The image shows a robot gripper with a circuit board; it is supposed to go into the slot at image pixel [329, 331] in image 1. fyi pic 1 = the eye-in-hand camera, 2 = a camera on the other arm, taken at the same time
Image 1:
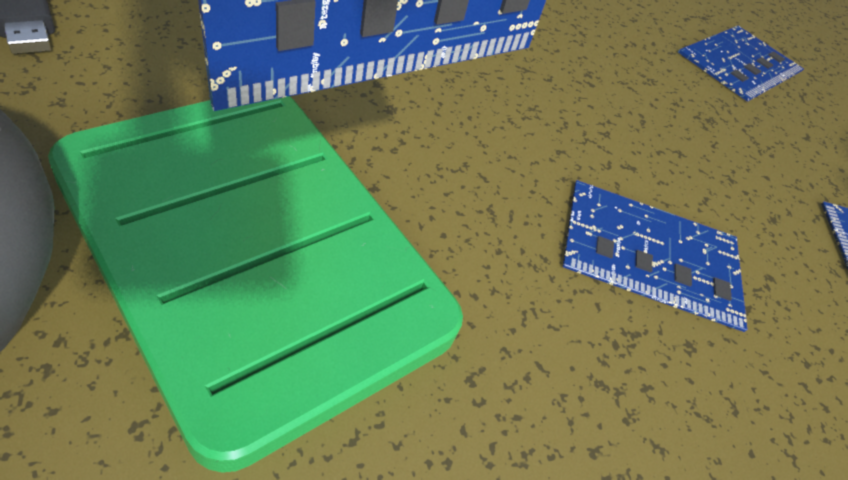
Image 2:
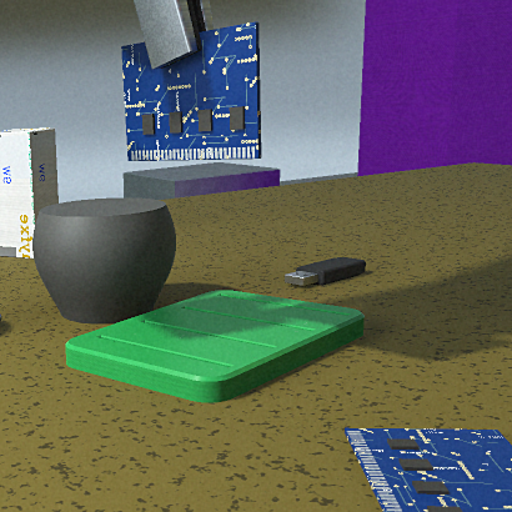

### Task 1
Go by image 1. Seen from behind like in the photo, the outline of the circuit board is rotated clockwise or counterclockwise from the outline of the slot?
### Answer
clockwise
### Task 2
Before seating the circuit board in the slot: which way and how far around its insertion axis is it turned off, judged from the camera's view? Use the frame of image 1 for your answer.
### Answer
clockwise 6°
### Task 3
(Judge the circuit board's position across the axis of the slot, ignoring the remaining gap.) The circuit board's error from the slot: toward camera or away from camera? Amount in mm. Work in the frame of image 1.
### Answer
Away from camera, 11.4 mm.
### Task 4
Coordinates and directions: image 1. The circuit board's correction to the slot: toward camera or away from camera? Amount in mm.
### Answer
Toward camera, 11.4 mm.
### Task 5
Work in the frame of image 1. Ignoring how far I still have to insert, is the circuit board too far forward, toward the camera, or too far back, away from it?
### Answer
It's too far back.
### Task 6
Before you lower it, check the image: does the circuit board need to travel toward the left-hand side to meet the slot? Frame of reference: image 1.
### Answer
Yes
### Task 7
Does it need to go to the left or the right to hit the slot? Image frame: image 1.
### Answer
left
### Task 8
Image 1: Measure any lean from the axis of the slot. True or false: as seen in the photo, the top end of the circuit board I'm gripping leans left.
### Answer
True
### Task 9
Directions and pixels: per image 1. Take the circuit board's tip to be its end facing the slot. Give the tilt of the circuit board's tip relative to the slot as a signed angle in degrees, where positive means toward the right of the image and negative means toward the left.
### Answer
+2°
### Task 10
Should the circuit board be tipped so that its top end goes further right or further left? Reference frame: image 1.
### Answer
right
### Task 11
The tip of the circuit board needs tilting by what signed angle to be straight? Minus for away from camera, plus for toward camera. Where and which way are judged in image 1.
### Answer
+2°
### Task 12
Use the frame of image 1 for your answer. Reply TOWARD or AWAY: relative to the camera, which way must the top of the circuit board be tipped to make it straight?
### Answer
AWAY
